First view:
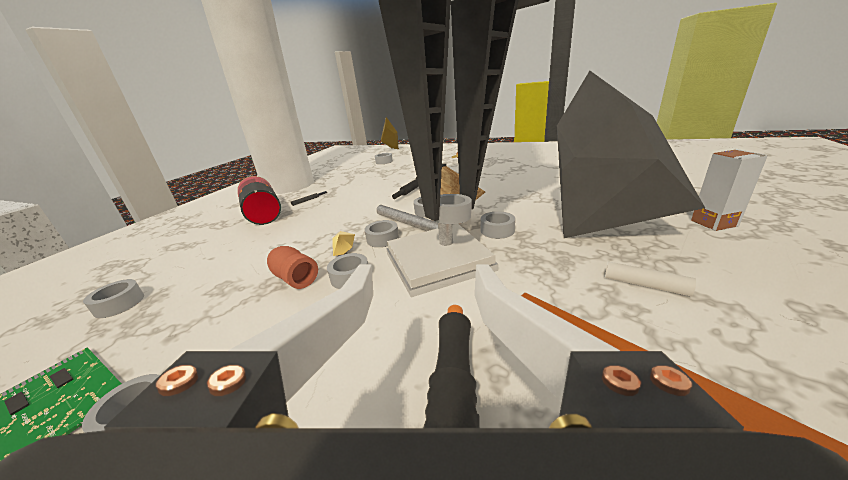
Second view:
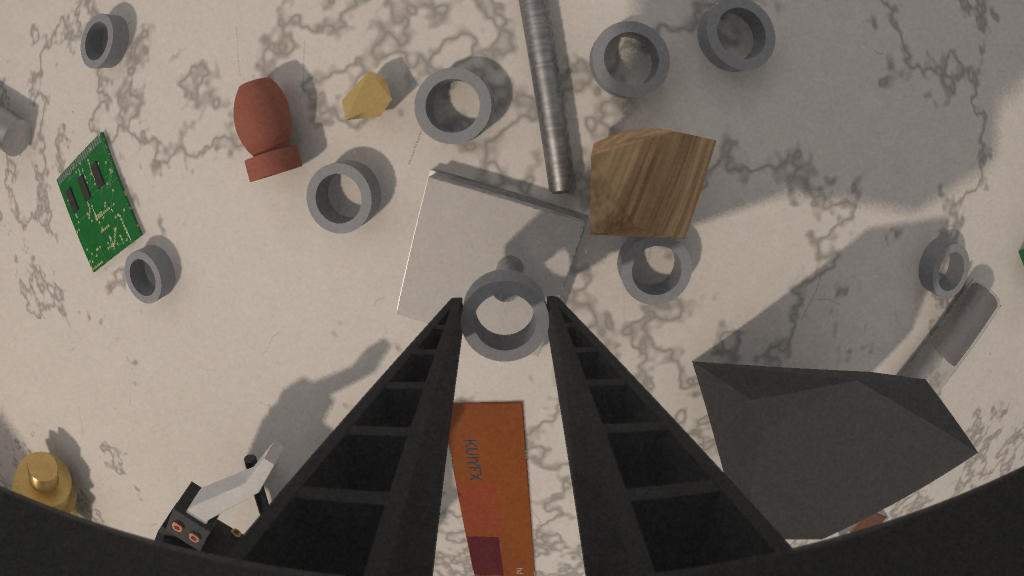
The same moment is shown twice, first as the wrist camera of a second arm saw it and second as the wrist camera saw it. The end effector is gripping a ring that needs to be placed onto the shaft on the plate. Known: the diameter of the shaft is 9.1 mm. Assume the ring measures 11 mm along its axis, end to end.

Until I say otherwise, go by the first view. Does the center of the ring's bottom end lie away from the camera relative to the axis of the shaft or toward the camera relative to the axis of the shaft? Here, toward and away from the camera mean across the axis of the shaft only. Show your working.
The first view: leading end at (450, 216), shaft at (444, 215)
The second view: leading end at (504, 308), shaft at (505, 288)
Let g be the gap along the axis, d the offset away from the first view's camera, and s the offset to the right in the first view
s ≈ 3.7 mm
In the first view it looks -0.9 mm out along the axis: 0.91 g + 0.41 d = -0.9
In the second view it looks 6.1 mm out along the axis: 0.35 g - 0.84 d + 0.42 s = 6.1
Solving: g = 1.2 mm, d = -4.9 mm
Answer: toward
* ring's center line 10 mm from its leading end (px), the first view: (450, 201)
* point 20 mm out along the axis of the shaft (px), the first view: (442, 185)
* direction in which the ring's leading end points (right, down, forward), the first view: [0.03, 0.91, 0.41]
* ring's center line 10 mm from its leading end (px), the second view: (504, 321)
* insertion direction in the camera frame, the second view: [0.07, -0.34, 0.94]
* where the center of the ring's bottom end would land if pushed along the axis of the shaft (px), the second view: (505, 306)
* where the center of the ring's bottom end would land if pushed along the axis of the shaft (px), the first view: (450, 218)
